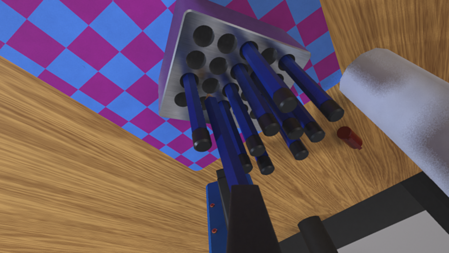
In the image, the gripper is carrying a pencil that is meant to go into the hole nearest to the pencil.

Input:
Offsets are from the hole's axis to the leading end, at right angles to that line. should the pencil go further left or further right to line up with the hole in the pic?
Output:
further right
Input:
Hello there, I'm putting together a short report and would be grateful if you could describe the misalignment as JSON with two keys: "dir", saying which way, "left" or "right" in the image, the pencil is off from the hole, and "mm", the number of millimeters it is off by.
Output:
{"dir": "left", "mm": 4}
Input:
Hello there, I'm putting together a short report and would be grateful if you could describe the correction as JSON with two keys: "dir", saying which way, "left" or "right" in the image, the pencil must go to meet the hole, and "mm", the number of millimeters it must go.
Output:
{"dir": "right", "mm": 4}
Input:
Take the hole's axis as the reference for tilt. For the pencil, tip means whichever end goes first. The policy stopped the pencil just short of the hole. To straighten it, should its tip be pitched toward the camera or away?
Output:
Its tip should be pitched toward the camera.
